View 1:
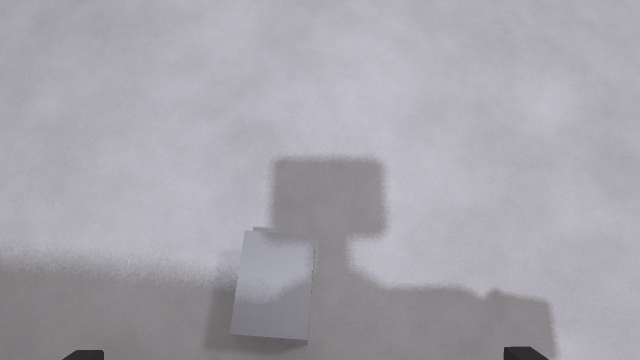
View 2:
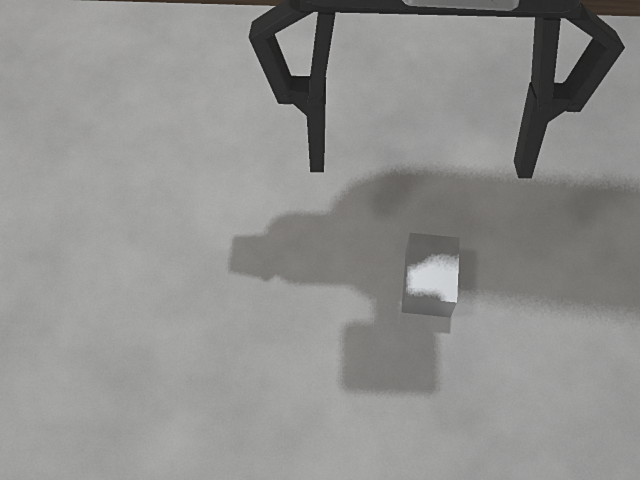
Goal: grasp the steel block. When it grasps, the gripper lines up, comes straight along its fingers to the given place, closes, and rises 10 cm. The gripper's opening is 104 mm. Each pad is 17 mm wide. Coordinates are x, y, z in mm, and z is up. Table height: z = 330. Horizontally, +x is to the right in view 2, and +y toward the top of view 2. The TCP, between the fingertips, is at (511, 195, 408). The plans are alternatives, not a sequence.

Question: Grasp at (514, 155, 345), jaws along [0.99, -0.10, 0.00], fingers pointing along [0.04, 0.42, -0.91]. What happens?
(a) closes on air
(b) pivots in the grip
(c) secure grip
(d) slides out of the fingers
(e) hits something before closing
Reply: c

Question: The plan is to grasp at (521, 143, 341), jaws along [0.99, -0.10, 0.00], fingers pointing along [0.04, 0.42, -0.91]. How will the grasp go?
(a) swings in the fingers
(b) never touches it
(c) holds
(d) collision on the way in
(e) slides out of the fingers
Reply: c

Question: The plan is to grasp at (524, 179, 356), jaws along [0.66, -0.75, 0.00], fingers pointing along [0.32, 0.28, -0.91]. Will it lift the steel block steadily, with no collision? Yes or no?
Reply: No
